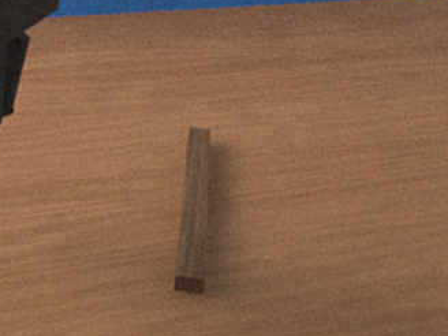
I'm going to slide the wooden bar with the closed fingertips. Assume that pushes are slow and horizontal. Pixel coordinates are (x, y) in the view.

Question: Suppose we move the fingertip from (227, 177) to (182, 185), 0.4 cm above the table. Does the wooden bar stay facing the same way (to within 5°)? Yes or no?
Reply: No
